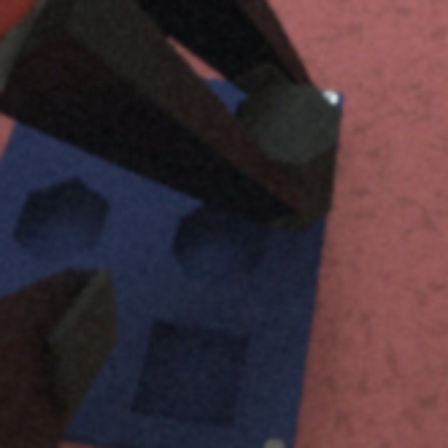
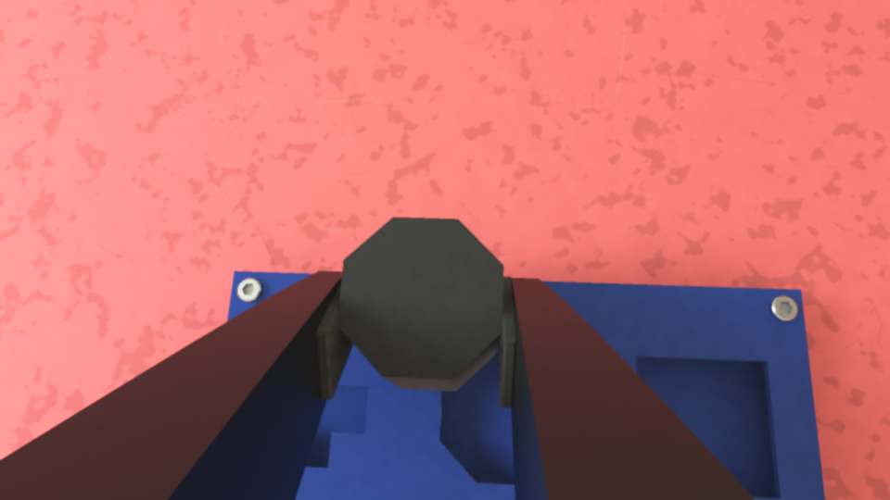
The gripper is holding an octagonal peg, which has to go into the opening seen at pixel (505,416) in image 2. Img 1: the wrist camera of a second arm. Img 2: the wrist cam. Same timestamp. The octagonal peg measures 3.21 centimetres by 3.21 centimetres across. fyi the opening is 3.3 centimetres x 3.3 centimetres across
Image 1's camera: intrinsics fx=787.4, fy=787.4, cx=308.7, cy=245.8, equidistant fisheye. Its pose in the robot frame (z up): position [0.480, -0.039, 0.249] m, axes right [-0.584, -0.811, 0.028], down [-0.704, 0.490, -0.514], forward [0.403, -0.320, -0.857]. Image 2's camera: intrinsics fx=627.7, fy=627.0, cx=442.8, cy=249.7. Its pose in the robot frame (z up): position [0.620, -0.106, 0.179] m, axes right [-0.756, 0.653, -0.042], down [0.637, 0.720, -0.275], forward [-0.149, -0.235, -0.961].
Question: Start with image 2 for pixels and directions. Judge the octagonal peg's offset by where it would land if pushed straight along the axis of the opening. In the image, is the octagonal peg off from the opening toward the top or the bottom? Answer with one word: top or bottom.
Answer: top
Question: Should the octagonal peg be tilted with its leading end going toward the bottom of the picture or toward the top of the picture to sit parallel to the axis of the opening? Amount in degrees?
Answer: 0°
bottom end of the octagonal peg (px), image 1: (288,191)
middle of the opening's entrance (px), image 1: (220,240)
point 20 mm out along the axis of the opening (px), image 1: (216,208)
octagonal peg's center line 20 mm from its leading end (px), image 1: (288,156)
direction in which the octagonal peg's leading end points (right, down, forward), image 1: [-0.03, 0.51, 0.86]
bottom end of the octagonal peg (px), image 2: (432,326)
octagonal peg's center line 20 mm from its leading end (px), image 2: (427,311)
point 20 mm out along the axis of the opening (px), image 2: (509,414)
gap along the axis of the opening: 7.5 mm
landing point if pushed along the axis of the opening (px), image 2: (434,330)
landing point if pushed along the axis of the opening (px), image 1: (288,202)
